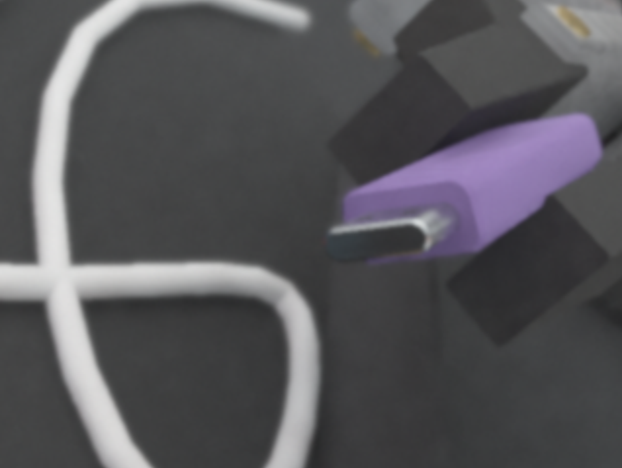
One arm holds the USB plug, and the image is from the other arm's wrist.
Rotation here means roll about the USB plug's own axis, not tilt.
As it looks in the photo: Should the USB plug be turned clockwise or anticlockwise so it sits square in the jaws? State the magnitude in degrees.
Anticlockwise, 30.6°
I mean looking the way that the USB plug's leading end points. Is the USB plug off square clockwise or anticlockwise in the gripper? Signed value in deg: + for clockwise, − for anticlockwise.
-30.6
